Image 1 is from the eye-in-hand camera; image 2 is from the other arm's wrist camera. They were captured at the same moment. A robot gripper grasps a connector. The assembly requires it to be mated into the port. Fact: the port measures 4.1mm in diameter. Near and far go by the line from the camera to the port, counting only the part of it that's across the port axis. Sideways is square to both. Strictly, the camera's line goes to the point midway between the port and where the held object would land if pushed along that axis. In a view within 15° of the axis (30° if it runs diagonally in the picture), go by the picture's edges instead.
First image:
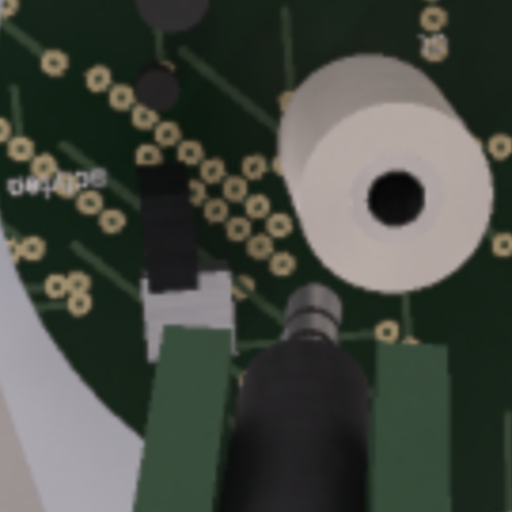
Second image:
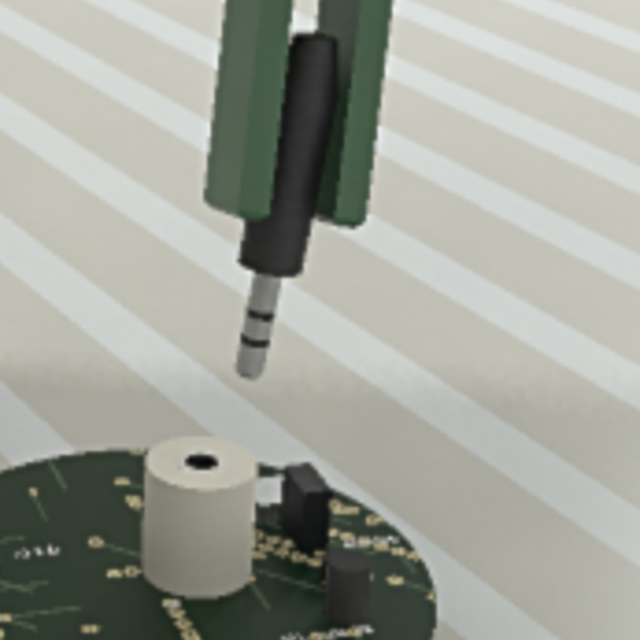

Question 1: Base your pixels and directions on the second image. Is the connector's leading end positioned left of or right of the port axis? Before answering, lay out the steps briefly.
Tip at [248, 374], port at [201, 462]
Gap along the axis ≈ 9.0 mm
Pushed straight in, it lands at [244, 440]
Its miss has a component of 41.2 px right
Scale that way ≈ 8.3 px/mm
Offset = 41.2 / 8.3 = 5.0 mm
=> right
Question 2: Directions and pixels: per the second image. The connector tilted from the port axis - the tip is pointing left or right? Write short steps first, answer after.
Tip at [248, 374]
30 mm back along its center line: [295, 136]
If it were straight, that would be at [262, 140]
The difference has a component of 33.5 px right
At about 8.8 px/mm, that's 33.5 / 8.8 = 3.8 mm
Its tail end leans asin(3.8 / 30) = 7° that way, so its tip points left
=> left
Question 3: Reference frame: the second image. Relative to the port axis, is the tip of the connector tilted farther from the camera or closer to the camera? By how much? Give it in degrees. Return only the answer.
closer, 6°
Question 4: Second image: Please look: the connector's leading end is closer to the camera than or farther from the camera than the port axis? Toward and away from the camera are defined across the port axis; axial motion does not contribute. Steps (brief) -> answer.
The second image: tip at [248, 374], port at [201, 462]
The first image: tip at [314, 306], port at [396, 198]
Let g be the gap along the axis, d the offset away from the second image's camera, and s the offset to the right in the second image
s ≈ 5.0 mm
In the second image it looks 10.9 mm out along the axis: 0.88 g + 0.48 d - 0.01 s = 10.9
In the first image it looks -7.9 mm across the axis (right is positive): -0.71 d - 0.7 s = -7.9
Solving: g = 9.1 mm, d = 6.2 mm
=> farther
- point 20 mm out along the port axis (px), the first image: [446, 294]
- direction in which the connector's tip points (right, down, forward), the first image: [0.12, -0.47, 0.87]
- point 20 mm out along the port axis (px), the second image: [209, 311]
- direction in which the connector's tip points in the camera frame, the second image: [-0.13, 0.92, 0.36]
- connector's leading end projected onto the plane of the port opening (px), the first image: [300, 263]
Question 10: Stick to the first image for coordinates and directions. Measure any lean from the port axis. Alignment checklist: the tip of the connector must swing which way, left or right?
left
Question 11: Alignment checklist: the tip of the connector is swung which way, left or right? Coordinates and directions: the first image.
right
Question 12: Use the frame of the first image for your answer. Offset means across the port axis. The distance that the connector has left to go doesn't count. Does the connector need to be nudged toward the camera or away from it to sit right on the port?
Toward it
